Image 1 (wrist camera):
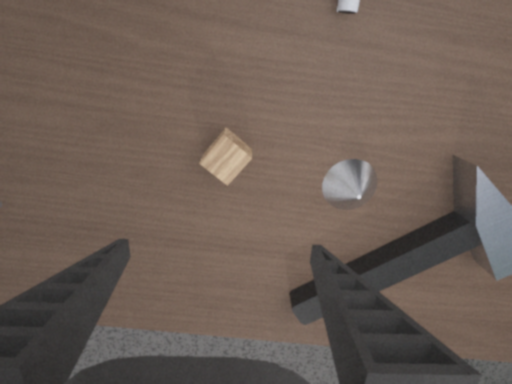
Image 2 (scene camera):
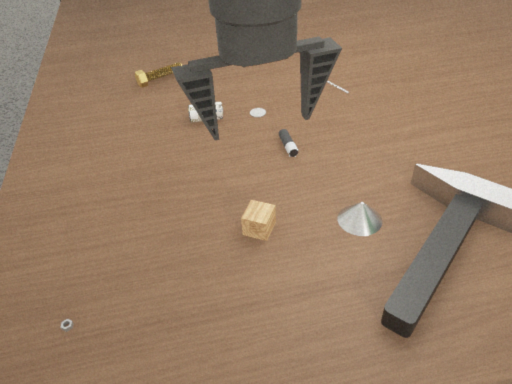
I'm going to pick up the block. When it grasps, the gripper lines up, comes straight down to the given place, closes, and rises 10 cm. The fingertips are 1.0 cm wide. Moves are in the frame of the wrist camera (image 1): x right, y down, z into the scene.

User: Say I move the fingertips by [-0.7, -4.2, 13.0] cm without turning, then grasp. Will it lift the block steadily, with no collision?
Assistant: No

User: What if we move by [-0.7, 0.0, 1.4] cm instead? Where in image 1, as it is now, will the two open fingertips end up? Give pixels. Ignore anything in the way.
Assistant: [127, 242] and [291, 247]

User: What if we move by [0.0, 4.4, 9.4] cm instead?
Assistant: [180, 282] and [289, 285]
